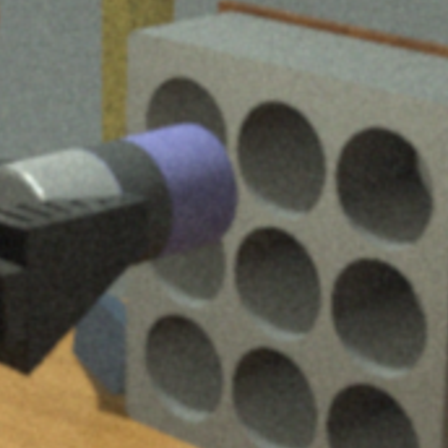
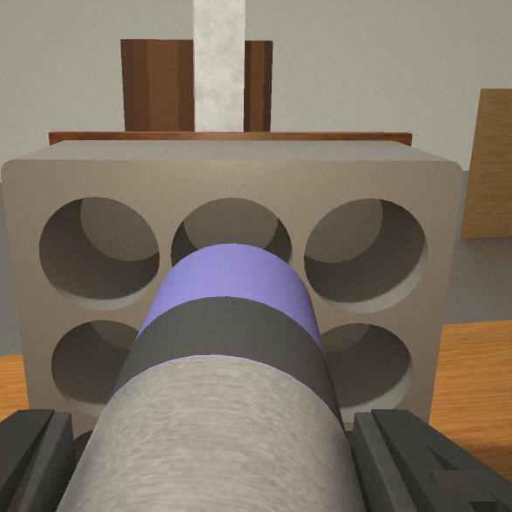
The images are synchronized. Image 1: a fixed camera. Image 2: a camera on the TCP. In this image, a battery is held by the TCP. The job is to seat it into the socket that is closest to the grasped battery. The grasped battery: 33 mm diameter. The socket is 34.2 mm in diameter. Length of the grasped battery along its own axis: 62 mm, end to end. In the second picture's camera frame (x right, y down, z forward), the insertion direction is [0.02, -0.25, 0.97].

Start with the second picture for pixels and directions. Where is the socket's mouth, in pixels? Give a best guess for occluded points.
[231, 256]

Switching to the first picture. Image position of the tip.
[196, 184]

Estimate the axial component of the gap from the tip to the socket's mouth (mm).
33.8 mm

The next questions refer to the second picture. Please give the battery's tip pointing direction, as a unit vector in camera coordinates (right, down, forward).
[0.08, -0.25, 0.97]

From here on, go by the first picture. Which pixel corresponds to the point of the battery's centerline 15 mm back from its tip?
[154, 195]

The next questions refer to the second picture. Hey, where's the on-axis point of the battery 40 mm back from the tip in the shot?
[217, 482]

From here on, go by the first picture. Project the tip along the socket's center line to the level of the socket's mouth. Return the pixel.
[280, 159]

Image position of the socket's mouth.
[280, 159]

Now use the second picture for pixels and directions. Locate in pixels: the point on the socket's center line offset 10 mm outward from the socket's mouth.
[231, 271]

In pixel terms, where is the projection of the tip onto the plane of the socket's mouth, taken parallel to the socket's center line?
[231, 256]

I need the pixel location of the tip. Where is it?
[233, 317]

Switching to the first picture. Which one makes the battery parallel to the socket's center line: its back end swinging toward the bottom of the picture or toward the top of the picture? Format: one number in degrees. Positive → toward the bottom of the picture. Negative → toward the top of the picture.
1
